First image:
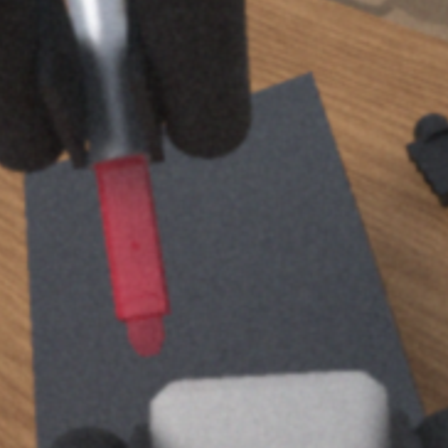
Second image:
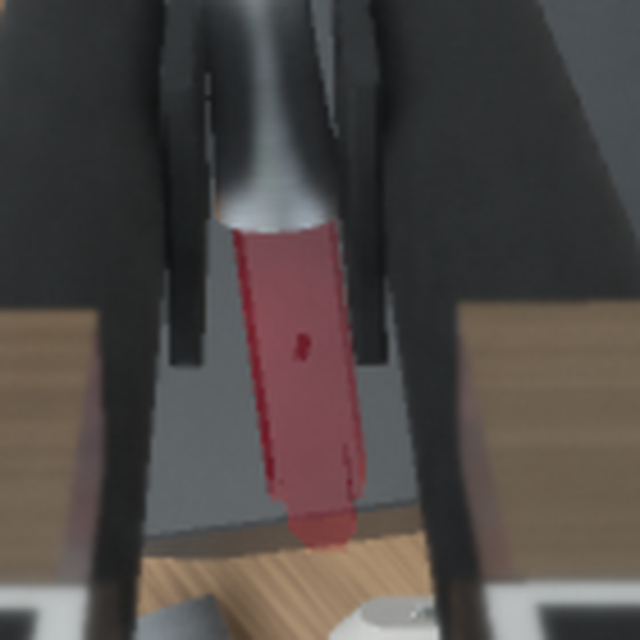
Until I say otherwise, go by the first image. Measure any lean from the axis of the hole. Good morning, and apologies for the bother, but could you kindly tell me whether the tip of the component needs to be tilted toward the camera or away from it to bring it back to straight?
Toward
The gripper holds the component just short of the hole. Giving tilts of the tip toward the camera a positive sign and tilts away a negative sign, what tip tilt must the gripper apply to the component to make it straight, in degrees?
+11°
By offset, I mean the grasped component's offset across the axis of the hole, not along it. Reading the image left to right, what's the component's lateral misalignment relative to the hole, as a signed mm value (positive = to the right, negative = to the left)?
-9.3 mm
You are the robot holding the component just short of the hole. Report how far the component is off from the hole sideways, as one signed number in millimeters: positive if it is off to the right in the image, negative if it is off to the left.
-9.3 mm
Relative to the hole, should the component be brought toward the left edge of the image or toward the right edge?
It should be brought toward the right edge.
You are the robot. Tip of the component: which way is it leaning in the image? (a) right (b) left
a
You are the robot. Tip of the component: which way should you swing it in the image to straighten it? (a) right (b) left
b
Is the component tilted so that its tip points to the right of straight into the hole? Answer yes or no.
yes
